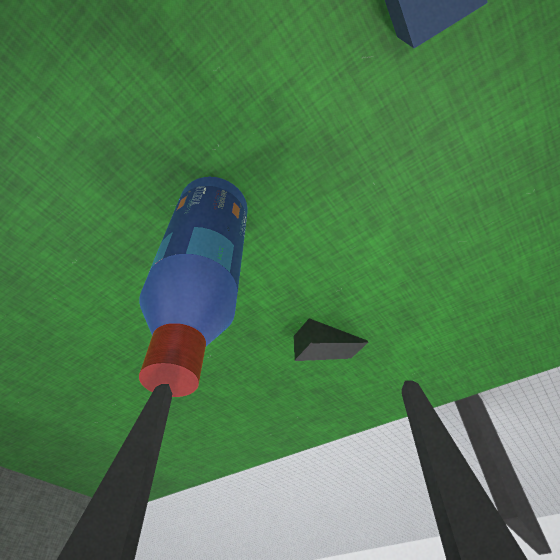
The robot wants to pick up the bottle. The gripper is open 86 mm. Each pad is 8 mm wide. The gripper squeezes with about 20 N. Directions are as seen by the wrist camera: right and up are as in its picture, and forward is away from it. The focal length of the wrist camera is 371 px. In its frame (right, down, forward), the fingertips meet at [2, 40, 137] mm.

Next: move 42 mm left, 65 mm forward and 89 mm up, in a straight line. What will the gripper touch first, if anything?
Nothing
